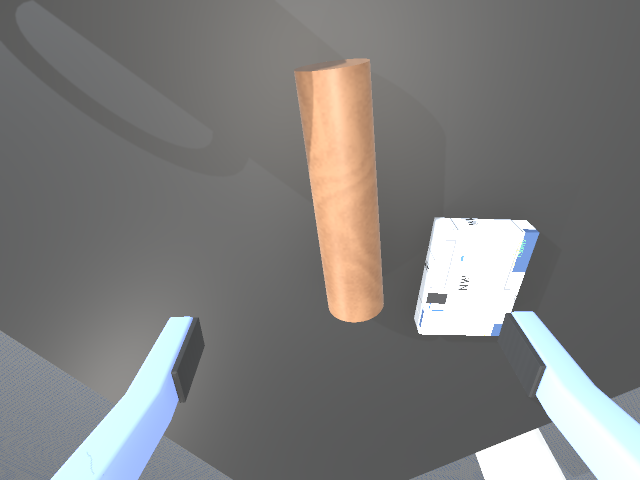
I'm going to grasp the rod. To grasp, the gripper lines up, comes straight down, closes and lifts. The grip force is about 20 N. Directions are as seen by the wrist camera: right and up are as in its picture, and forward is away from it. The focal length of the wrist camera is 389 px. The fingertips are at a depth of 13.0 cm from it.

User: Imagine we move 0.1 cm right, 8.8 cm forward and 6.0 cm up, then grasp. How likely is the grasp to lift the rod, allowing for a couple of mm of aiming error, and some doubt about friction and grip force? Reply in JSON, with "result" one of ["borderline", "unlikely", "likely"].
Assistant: {"result": "borderline"}
